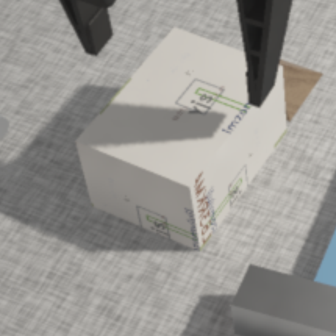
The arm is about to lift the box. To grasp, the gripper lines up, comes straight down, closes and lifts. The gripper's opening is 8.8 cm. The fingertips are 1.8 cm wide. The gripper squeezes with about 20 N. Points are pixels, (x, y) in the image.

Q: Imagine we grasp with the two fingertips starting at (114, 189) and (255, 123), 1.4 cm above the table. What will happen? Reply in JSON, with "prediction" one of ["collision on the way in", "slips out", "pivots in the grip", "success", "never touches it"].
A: {"prediction": "collision on the way in"}
